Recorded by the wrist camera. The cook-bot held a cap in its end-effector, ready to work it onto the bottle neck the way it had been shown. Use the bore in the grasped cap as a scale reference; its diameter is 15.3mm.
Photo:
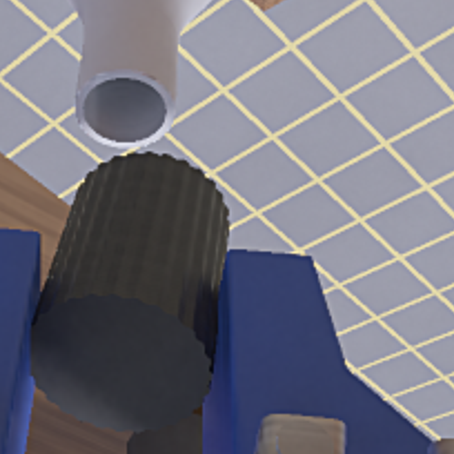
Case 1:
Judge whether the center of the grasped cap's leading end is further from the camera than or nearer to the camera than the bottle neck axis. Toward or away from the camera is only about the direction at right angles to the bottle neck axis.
Nearer
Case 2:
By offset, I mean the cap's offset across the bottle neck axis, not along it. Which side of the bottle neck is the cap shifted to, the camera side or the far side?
The camera side, 0.7 mm.
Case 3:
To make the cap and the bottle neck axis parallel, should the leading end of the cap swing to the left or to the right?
Left
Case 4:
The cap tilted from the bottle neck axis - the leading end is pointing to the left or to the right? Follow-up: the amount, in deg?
Right, 6°
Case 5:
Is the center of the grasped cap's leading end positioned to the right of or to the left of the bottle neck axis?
Right
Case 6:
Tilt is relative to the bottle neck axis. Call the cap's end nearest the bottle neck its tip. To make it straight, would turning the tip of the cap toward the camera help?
Yes
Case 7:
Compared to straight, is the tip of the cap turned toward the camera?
No
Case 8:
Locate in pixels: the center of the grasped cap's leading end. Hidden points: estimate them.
(150, 218)
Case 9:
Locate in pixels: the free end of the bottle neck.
(124, 111)
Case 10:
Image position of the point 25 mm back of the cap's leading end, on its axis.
(117, 362)
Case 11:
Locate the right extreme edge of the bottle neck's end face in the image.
(175, 114)
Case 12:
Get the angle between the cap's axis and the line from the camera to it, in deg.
37°
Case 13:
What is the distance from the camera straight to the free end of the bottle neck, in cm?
13.0 cm
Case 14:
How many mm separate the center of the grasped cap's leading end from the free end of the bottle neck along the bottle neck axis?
20.6 mm
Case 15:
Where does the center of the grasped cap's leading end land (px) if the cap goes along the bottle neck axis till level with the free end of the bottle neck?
(156, 109)
